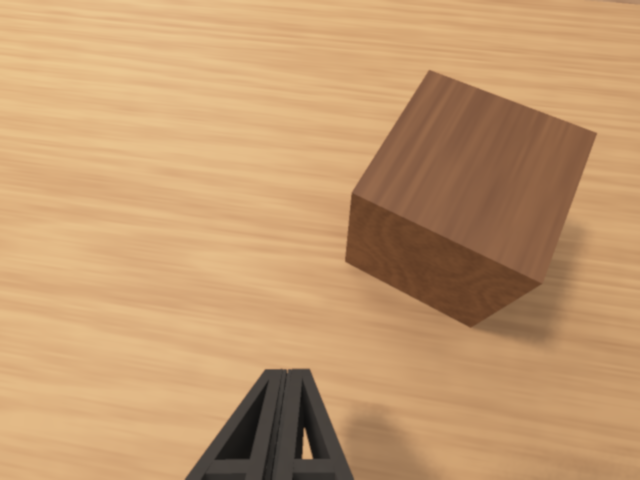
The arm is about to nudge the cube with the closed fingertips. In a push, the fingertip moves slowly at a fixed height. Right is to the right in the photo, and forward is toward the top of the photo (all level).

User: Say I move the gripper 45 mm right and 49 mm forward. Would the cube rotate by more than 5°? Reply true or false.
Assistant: false

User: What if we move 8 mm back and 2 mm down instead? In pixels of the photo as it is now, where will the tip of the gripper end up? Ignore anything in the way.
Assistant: (287, 426)

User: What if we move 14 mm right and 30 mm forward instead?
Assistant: (344, 276)

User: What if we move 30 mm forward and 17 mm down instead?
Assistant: (297, 293)

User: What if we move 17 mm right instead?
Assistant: (357, 392)

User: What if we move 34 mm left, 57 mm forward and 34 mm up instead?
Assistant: (135, 115)
